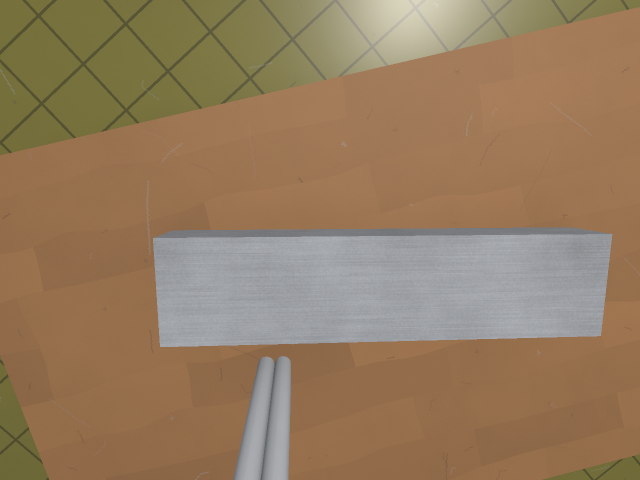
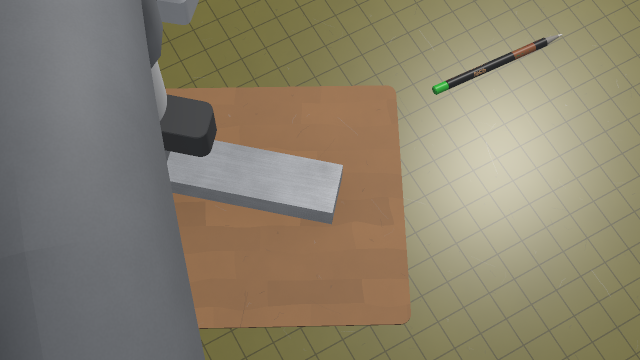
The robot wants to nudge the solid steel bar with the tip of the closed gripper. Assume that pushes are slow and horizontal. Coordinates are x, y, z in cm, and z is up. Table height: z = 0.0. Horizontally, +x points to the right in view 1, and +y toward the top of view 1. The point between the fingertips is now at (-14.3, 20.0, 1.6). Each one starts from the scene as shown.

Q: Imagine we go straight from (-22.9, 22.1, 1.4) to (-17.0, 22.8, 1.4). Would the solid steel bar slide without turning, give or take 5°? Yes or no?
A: Yes

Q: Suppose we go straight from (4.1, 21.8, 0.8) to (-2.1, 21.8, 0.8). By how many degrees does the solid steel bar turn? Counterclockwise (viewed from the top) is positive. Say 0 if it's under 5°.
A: 0

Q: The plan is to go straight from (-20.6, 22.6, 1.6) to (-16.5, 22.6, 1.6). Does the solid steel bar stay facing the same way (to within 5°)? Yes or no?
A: Yes

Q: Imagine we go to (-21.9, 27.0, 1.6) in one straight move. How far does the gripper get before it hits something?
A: About 1.3 cm

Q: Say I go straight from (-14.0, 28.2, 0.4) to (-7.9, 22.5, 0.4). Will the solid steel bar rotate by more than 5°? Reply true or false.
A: false

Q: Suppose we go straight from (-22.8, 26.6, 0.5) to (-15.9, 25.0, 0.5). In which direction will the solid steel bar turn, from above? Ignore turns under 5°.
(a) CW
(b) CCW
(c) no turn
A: c
